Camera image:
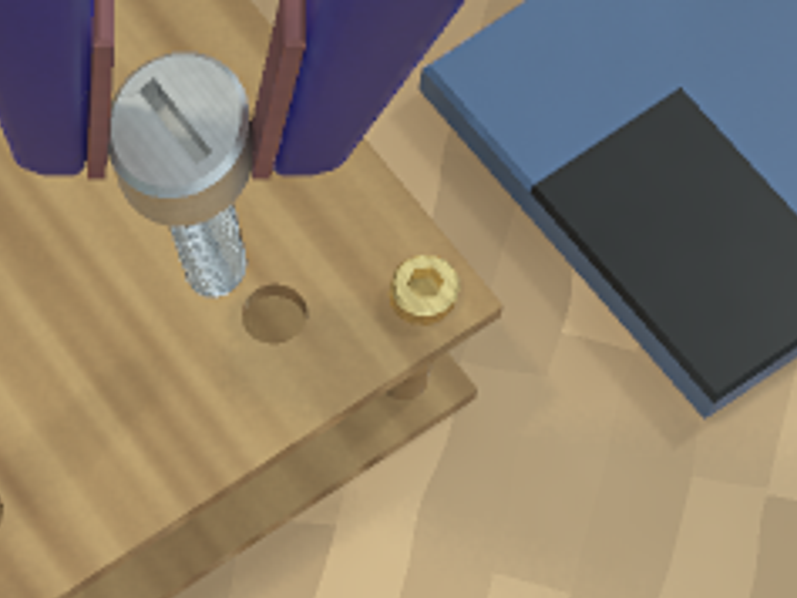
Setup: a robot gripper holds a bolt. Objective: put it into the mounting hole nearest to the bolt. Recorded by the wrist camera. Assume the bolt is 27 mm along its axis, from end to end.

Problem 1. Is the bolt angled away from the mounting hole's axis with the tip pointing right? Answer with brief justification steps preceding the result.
Tip at (215, 267)
20 mm back along its center line: (187, 163)
If it were straight, that would be at (218, 116)
The difference has a component of 29.5 px left
At about 12.28 px/mm, that's 29.5 / 12.28 = 2.4 mm
Its rear end leans asin(2.4 / 20) = 7° that way, so its tip points right
So: yes
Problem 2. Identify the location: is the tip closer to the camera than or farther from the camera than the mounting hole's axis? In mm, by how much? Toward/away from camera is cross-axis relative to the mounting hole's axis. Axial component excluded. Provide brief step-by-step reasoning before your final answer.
Tip at (215, 267), mounting hole at (274, 314)
Gap along the axis ≈ 8.0 mm
Pushed straight in, it lands at (214, 317)
Its miss has a component of 4.1 px closer to the camera
Scale that way ≈ 9.27 px/mm
Offset = 4.1 / 9.27 = 0.4 mm
So: closer, 0.4 mm
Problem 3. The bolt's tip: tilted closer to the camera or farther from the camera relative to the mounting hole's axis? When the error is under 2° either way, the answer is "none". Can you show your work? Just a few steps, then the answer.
Tip at (215, 267)
20 mm back along its center line: (187, 163)
If it were straight, that would be at (218, 116)
The difference has a component of 42.5 px closer to the camera
At about 10.88 px/mm, that's 42.5 / 10.88 = 3.9 mm
Its rear end leans asin(3.9 / 20) = 11° that way, so its tip points farther from the camera
So: farther
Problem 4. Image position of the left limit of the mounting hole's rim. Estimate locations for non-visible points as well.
(241, 313)
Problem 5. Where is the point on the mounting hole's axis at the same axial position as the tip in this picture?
(278, 263)
